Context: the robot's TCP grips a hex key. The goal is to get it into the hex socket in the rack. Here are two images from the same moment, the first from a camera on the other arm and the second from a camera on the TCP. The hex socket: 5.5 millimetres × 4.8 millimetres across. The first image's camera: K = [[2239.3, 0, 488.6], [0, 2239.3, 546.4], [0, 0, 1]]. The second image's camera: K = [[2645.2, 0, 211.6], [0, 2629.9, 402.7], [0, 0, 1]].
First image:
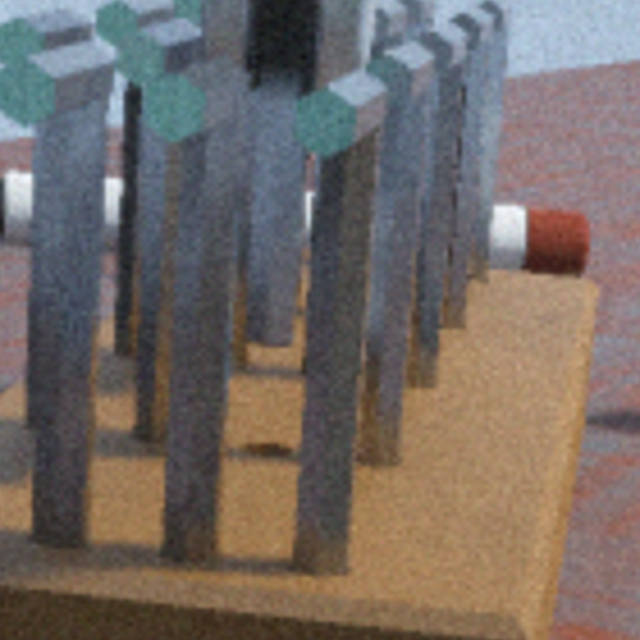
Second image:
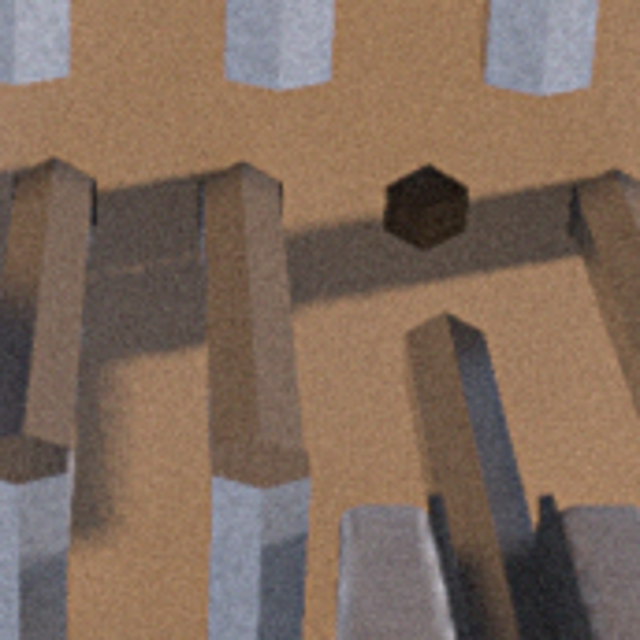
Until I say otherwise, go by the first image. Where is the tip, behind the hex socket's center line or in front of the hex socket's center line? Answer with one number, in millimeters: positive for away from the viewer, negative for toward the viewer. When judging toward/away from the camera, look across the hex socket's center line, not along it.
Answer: -3.8

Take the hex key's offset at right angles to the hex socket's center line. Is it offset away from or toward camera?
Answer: Toward

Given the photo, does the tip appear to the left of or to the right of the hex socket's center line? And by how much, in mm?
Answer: left, 0.4 mm

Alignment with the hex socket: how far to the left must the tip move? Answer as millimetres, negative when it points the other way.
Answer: -0.4

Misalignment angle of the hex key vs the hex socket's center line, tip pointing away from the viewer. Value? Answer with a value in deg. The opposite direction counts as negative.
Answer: -1
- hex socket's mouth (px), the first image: (266, 449)
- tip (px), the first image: (269, 343)
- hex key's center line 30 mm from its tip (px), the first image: (290, 11)
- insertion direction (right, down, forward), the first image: [-0.09, 0.95, 0.28]
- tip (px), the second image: (443, 350)
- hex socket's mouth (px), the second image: (426, 208)
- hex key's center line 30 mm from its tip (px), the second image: (504, 633)
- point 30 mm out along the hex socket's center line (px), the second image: (481, 447)
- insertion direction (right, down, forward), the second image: [-0.01, -0.44, 0.90]
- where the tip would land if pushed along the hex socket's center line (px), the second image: (425, 269)
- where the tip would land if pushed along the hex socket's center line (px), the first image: (262, 459)

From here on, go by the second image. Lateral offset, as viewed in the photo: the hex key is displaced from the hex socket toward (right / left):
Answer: Left

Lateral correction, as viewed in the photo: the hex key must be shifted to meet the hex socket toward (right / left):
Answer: Right
